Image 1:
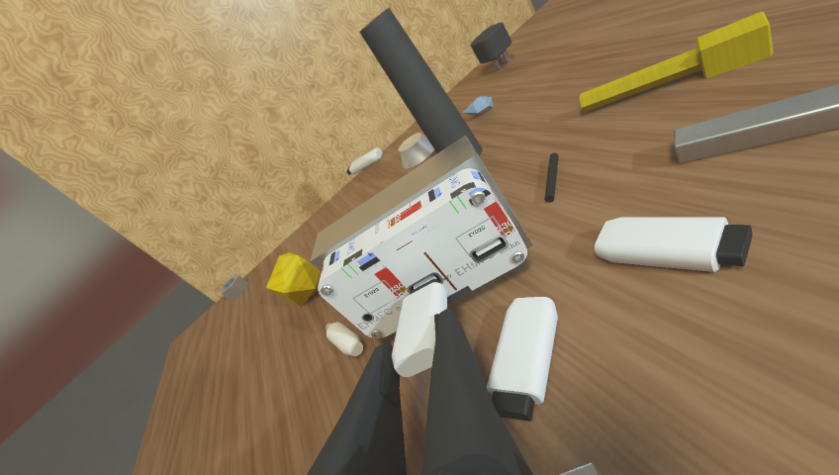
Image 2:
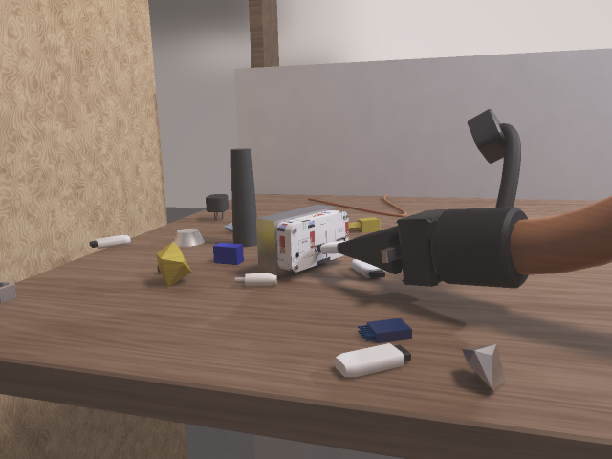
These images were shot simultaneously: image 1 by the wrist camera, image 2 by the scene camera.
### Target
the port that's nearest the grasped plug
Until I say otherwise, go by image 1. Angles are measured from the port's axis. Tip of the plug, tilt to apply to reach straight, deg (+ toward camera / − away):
10°
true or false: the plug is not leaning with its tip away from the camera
false
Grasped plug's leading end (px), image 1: (425, 289)
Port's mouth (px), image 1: (425, 285)
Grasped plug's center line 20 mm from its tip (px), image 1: (422, 314)
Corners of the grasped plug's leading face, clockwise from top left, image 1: (408, 291), (435, 277), (442, 286), (415, 300)
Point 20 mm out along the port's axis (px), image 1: (429, 315)
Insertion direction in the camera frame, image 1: [-0.07, -0.55, 0.83]
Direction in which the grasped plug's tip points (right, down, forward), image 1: [0.08, -0.42, 0.91]
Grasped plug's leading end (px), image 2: (322, 248)
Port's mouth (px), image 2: (320, 248)
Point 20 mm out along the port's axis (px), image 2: (335, 251)
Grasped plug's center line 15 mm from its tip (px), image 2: (333, 247)
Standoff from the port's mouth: 3 mm
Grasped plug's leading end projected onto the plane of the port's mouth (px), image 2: (320, 248)
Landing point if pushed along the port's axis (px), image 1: (425, 284)
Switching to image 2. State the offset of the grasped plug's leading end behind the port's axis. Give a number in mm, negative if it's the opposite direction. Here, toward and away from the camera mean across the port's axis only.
0
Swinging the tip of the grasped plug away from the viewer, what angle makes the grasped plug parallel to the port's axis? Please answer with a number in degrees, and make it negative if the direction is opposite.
-6
